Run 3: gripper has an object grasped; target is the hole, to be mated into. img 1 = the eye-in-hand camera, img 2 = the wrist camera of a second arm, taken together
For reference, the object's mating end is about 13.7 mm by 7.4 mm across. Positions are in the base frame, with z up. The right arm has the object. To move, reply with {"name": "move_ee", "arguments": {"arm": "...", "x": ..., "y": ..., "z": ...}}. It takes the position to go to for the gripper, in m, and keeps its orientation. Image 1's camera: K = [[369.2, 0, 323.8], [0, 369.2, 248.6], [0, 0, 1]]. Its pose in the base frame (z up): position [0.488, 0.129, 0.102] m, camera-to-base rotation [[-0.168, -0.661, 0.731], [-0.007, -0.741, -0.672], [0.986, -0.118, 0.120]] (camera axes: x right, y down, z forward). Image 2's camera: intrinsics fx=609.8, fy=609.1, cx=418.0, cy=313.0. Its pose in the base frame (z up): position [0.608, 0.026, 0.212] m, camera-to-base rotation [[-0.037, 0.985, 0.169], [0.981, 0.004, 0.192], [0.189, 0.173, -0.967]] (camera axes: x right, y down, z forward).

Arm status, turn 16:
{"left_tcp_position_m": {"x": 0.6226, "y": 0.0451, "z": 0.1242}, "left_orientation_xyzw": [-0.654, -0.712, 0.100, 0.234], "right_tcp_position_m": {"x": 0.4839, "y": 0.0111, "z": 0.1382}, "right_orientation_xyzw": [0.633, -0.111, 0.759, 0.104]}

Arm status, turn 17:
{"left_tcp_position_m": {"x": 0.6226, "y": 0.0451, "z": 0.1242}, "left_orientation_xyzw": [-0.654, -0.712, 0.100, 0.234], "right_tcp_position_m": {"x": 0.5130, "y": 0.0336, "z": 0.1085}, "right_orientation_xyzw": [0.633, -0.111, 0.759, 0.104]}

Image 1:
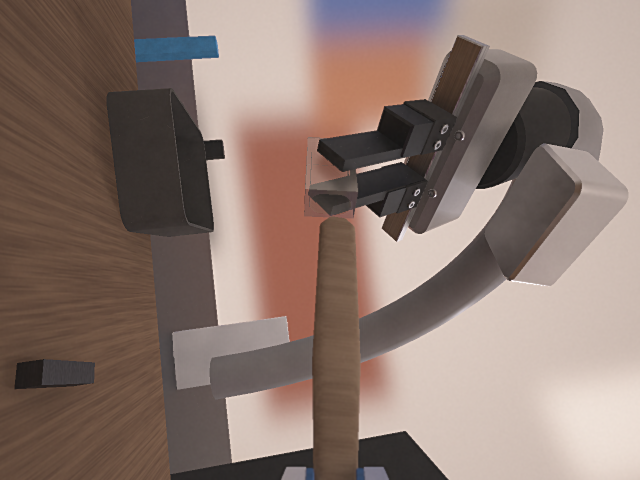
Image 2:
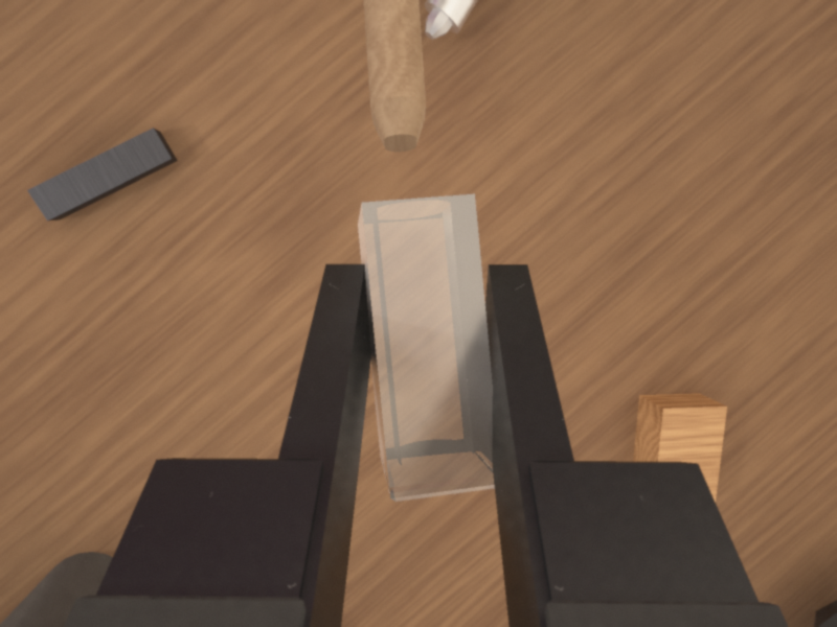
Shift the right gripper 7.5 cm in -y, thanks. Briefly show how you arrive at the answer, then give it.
Now at {"x": 0.5130, "y": 0.0336, "z": 0.1085}
Move by {"x": 0.0000, "y": -0.0750, "z": 0.0000}
x: 0.5130 + 0.0000 = 0.5130
y: 0.0336 - 0.0750 = -0.0414
z: 0.1085 + 0.0000 = 0.1085
Answer: {"name": "move_ee", "arguments": {"arm": "right", "x": 0.5130, "y": -0.0414, "z": 0.1085}}

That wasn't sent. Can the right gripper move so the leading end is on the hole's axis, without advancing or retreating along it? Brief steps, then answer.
Now at {"x": 0.5130, "y": 0.0336, "z": 0.1085}
Move by {"x": 0.0004, "y": 0.0009, "z": -0.0027}
x: 0.5130 + 0.0004 = 0.5134
y: 0.0336 + 0.0009 = 0.0345
z: 0.1085 - 0.0027 = 0.1058
Answer: {"name": "move_ee", "arguments": {"arm": "right", "x": 0.5134, "y": 0.0345, "z": 0.1058}}
